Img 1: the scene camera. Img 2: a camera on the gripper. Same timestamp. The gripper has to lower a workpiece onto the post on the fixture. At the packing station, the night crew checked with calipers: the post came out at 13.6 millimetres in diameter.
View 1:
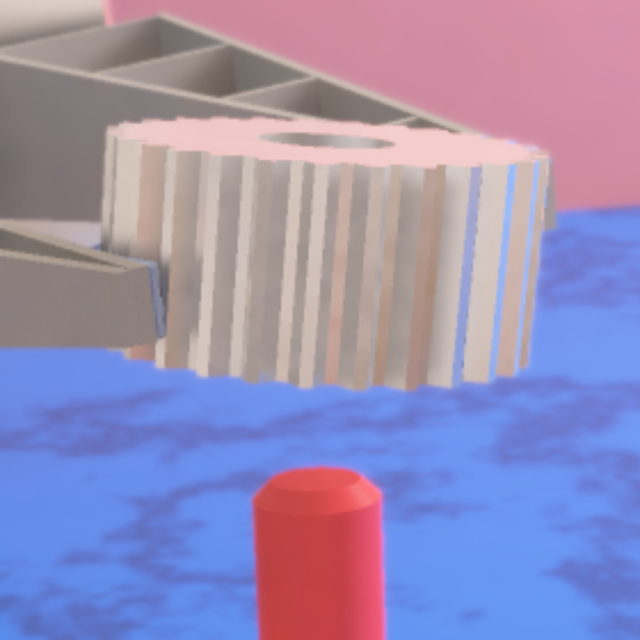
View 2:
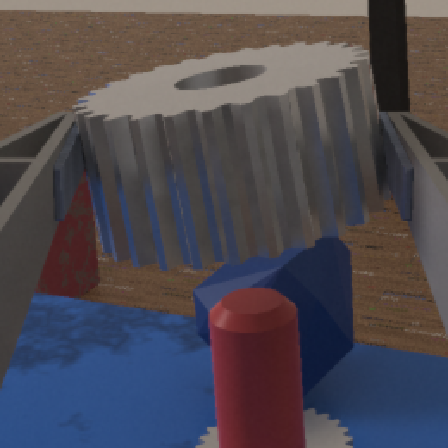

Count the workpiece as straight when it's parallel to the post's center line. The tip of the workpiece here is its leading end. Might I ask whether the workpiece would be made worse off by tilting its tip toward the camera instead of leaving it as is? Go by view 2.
Yes
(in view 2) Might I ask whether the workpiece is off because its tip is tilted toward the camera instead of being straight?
Yes
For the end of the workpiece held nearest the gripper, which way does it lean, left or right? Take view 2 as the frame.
left
